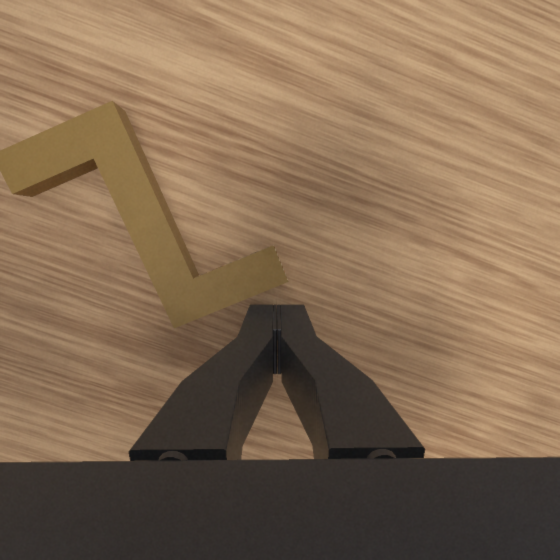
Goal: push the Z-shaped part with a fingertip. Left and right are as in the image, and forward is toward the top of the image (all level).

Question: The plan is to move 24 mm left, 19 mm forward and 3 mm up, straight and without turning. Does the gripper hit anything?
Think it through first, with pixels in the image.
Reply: Path of the gripper's tip: (277, 324) to (214, 279)
Height above the table: 5 mm to 8 mm
After 4 mm, a finger hits the Z-shaped part at (241, 298).
Answer: Yes
